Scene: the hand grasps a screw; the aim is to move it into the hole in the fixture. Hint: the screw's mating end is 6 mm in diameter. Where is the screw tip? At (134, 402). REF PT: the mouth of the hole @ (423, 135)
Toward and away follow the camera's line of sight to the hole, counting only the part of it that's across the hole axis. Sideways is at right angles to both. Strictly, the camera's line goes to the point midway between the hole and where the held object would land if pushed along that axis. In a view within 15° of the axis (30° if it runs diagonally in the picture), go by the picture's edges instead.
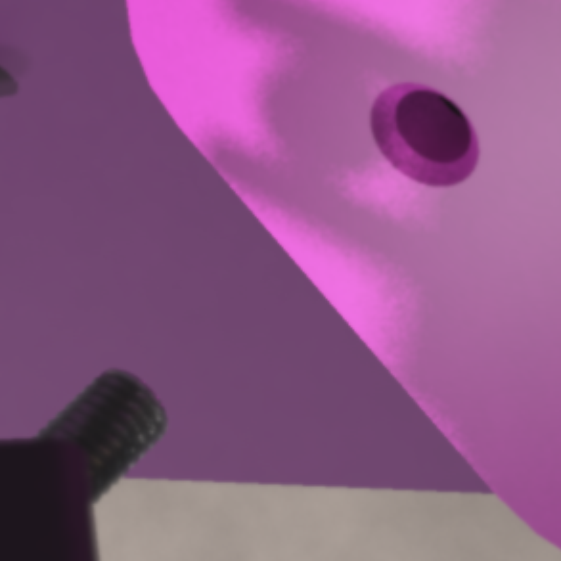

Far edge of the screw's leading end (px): (119, 417)
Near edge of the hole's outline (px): (446, 113)
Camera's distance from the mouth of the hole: 14.5 cm

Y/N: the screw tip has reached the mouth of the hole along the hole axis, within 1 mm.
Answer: No
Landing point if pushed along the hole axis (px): (413, 130)

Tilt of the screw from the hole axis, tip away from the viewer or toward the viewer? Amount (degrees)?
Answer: Toward, 3°

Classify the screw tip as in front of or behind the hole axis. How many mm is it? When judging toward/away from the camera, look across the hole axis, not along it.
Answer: 0 mm

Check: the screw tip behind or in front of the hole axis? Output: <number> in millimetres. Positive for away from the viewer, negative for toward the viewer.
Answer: 0
